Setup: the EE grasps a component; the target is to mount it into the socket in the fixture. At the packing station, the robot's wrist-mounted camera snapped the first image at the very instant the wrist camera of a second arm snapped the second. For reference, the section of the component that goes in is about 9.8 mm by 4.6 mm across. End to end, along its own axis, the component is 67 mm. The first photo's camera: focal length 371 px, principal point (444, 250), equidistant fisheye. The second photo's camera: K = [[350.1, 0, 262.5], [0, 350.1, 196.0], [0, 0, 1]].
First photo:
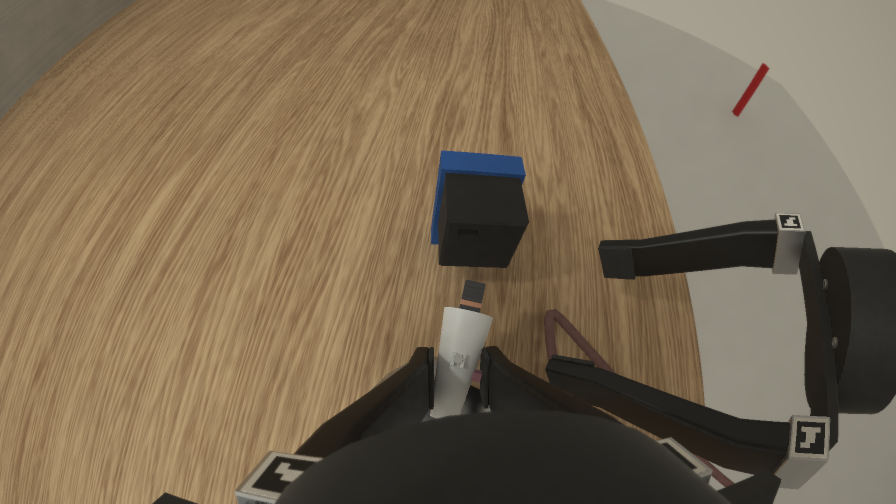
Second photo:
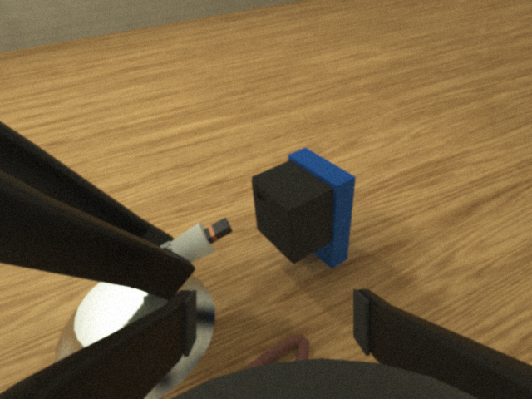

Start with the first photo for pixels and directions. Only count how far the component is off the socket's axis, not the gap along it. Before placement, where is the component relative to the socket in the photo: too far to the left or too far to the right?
It's too far to the right.

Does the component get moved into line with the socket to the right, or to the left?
left

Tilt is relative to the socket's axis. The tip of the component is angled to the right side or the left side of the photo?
It is angled to the right side.

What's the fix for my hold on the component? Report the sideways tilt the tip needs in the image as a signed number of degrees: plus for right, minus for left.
-16°

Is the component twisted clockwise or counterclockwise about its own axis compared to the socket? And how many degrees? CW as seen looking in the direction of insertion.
6° counterclockwise

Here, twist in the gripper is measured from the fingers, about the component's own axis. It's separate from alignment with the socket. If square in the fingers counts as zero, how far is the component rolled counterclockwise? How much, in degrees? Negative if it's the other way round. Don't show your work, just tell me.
2

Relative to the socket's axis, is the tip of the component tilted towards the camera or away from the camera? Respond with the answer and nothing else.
towards

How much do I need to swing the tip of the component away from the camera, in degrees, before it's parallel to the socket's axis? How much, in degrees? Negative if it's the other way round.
15

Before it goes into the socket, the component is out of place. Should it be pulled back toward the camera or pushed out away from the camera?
Pulled back

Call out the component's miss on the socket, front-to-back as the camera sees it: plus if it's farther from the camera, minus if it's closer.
+5.1 mm

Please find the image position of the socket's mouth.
(468, 233)

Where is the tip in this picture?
(475, 282)

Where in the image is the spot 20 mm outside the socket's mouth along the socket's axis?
(471, 267)

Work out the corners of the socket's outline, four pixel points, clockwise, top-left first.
(458, 229), (480, 230), (478, 236), (457, 236)

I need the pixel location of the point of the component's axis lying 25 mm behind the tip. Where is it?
(464, 333)

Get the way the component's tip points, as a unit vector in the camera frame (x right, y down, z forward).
[0.23, -0.93, 0.28]

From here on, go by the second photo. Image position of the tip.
(229, 224)

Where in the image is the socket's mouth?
(261, 198)

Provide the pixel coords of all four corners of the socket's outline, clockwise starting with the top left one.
(256, 190), (266, 199), (267, 207), (257, 198)

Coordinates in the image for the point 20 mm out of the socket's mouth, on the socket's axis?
(234, 212)

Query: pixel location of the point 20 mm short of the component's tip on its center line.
(199, 240)

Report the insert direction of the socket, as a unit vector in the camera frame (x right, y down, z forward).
[0.82, -0.39, 0.41]

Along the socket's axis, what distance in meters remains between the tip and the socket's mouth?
0.0256 m

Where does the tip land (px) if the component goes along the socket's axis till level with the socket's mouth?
(264, 206)

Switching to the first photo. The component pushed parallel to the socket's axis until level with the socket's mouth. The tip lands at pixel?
(472, 238)

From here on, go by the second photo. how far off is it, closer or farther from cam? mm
farther, 1.3 mm

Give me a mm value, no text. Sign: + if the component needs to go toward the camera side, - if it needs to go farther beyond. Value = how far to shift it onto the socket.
1.3
